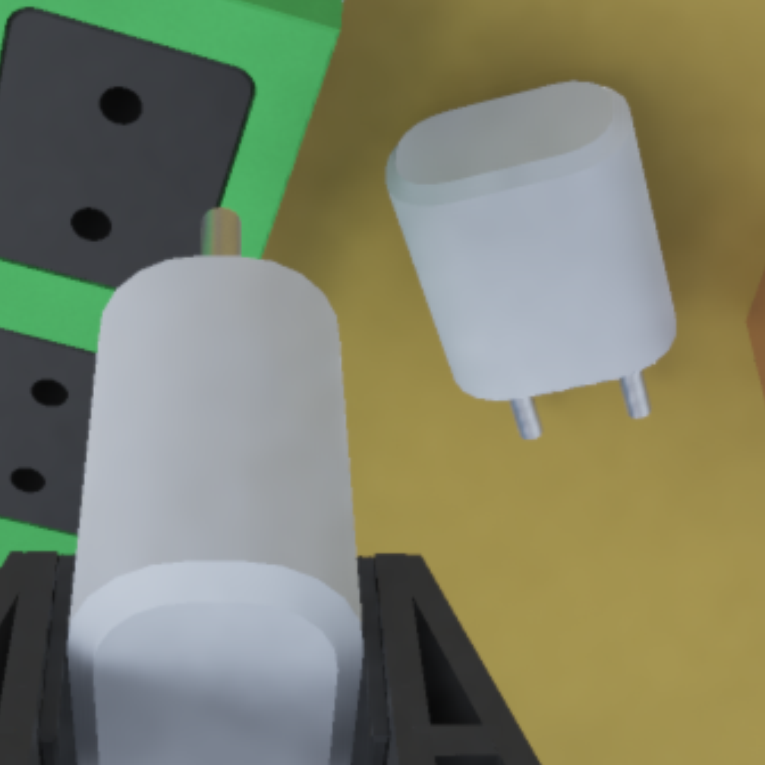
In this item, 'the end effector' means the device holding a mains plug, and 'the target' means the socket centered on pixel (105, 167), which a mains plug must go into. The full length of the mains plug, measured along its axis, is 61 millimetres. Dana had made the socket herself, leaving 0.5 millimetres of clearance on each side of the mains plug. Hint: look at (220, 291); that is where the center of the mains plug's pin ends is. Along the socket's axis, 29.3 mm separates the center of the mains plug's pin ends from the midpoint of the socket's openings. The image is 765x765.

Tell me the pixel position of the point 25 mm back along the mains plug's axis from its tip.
(218, 441)
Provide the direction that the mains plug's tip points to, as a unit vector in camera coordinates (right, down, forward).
[-0.04, -0.67, 0.74]
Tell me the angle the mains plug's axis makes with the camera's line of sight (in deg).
37°
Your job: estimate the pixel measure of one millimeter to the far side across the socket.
6.4
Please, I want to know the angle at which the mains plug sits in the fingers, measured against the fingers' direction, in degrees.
0°
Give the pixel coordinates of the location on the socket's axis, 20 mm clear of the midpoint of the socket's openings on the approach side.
(80, 260)
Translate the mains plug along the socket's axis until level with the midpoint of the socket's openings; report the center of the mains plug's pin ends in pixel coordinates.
(242, 149)
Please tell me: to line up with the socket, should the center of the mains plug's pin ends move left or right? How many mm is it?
left, 16.5 mm
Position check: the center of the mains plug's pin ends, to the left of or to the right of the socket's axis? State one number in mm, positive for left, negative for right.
-16.5
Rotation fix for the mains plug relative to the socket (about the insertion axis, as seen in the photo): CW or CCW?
CW
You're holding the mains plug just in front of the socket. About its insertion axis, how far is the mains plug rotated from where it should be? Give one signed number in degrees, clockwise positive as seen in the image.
-14°
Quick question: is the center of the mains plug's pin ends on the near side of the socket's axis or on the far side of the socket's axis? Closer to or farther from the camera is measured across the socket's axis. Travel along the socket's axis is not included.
near side
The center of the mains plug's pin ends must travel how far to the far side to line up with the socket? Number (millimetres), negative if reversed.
7.4
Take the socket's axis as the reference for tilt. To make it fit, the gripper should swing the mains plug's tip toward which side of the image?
Right
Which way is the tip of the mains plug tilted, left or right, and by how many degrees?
Left, 5 degrees
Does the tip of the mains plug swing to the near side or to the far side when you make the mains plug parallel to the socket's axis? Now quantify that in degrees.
near side, 2°
